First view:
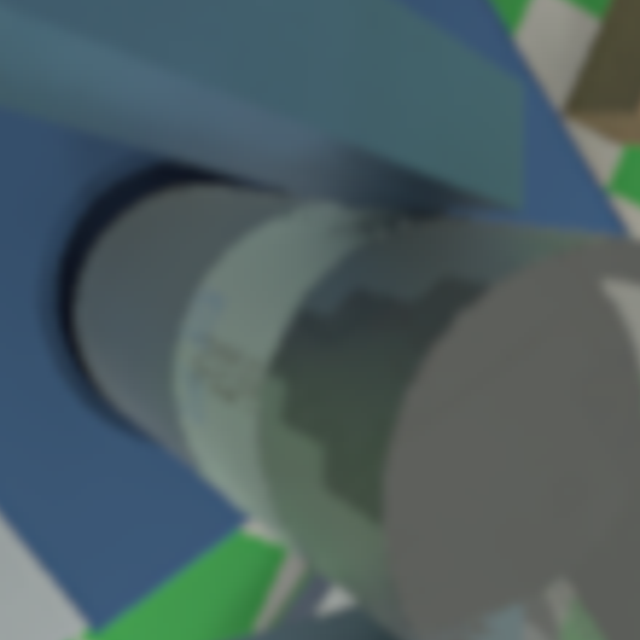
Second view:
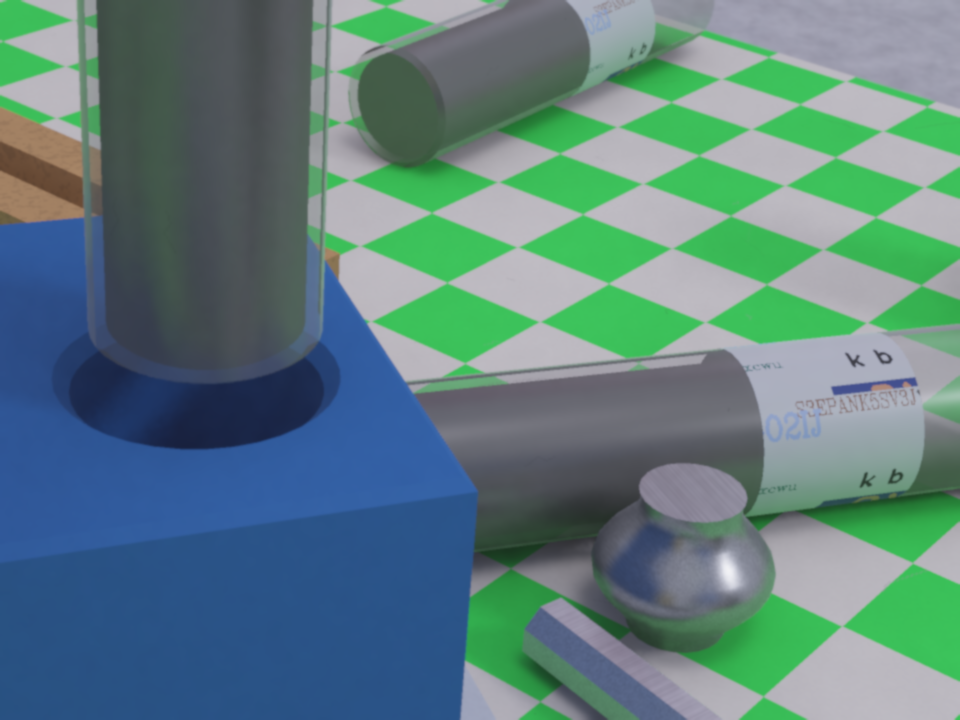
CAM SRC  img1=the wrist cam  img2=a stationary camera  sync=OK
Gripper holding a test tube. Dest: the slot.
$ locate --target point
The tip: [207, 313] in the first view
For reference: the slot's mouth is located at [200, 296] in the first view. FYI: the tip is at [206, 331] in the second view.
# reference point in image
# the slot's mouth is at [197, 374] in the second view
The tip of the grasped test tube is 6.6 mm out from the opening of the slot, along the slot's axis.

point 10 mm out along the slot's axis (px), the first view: [219, 303]
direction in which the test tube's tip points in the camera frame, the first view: [-0.44, -0.13, 0.89]
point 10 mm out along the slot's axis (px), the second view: [197, 302]
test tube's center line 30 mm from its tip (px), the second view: [205, 103]
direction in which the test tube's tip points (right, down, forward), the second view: [-0.07, 0.87, 0.49]
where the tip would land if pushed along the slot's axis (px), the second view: [206, 378]
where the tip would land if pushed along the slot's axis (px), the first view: [195, 308]

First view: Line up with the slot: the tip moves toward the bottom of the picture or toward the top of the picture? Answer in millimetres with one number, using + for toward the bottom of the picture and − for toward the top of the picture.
-1.4

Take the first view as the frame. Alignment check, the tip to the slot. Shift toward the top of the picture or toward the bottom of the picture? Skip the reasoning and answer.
up

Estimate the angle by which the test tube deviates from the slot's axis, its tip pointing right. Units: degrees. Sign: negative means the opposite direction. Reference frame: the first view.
0

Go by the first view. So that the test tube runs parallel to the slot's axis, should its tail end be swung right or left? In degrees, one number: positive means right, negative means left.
0

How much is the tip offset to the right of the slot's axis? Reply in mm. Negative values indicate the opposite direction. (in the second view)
1.1

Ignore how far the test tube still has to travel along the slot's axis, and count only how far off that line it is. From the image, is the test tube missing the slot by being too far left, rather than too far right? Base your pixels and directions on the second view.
No
